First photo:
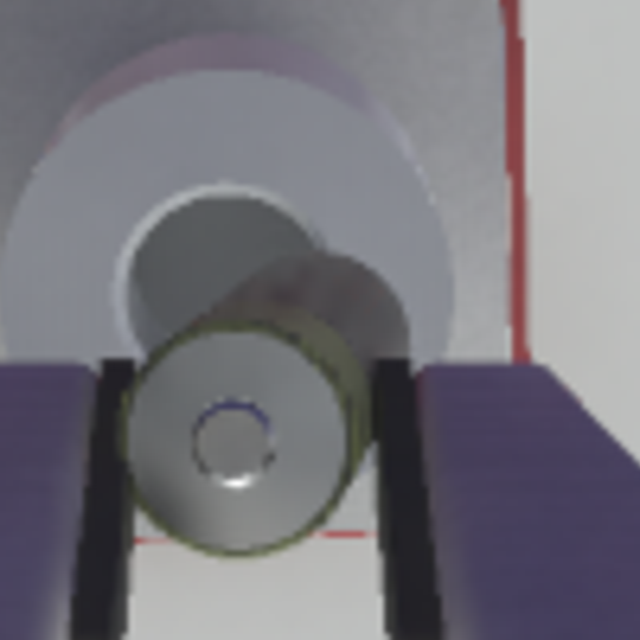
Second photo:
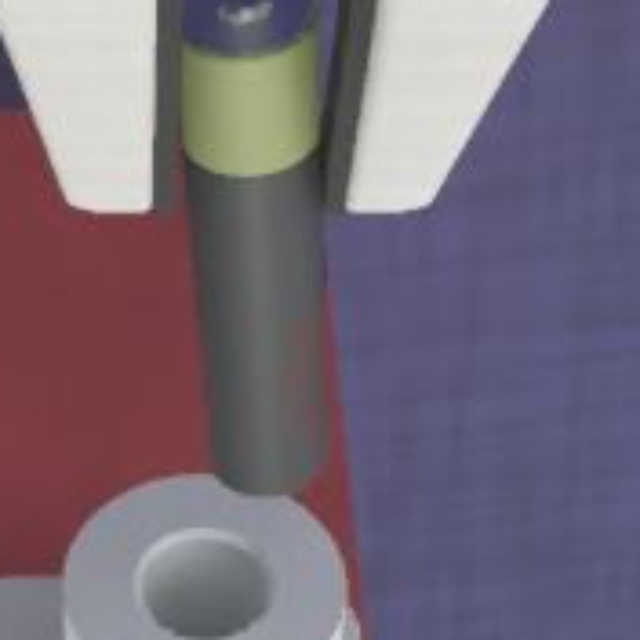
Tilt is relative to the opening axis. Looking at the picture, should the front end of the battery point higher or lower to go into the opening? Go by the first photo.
higher
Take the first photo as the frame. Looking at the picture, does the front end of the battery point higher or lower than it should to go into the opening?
lower
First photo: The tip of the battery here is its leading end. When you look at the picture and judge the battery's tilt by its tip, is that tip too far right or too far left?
The tip is too far right.
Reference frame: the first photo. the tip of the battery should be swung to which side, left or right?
left
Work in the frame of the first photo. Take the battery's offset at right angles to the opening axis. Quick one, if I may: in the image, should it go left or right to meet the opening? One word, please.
left
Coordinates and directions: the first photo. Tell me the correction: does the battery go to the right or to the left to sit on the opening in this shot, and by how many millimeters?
To the left, 5.1 millimeters
